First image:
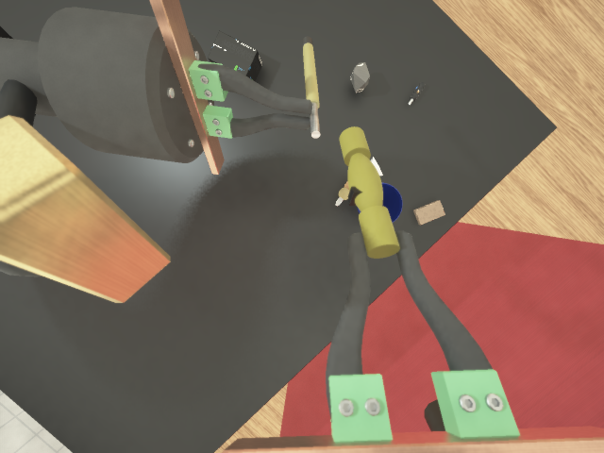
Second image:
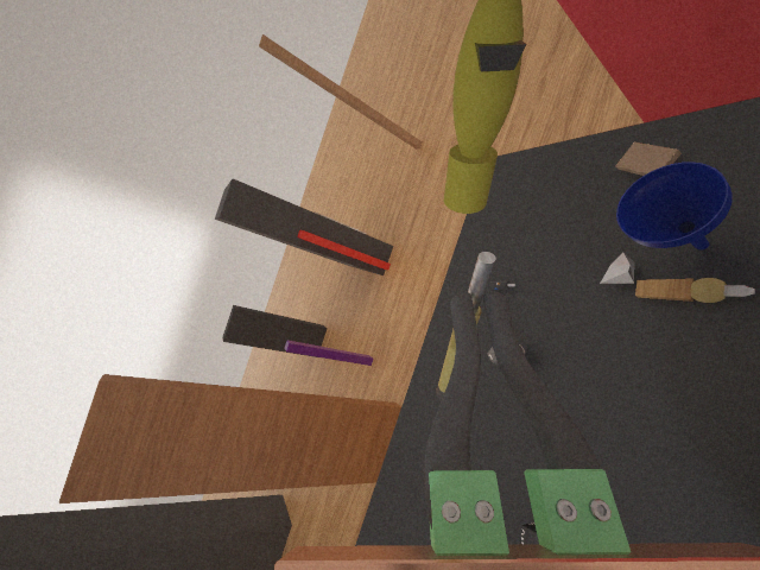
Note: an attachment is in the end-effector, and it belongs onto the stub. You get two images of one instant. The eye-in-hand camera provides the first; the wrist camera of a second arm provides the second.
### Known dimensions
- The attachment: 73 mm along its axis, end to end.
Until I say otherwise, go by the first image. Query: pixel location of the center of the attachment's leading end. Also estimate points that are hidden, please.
(351, 136)

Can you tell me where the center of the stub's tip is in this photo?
(315, 134)

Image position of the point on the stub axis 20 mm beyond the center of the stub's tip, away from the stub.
(318, 158)

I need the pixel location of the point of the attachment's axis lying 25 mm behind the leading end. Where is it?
(360, 168)

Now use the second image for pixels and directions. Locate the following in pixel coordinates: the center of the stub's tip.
(486, 257)

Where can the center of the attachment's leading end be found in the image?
(464, 202)

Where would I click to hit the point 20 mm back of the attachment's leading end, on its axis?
(474, 142)

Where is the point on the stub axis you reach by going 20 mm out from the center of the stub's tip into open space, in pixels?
(503, 205)

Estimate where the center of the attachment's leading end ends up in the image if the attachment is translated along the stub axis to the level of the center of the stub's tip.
(461, 218)

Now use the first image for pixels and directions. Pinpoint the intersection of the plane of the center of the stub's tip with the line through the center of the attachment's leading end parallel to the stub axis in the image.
(349, 128)

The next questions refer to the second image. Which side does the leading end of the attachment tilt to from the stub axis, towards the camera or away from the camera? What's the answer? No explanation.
Towards

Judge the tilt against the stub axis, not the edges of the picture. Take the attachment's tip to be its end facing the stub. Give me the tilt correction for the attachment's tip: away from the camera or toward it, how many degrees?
Away from the camera, 2°

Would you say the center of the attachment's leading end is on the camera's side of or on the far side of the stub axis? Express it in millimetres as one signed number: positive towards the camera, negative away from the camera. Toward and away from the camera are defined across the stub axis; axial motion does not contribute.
-16.8

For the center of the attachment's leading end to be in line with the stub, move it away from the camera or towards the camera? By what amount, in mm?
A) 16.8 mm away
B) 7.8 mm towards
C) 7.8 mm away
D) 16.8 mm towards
D

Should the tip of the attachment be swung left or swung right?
It should be swung left.

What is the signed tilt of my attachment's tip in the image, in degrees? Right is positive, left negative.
2°

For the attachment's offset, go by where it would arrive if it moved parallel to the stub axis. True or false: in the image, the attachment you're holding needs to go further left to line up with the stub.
False
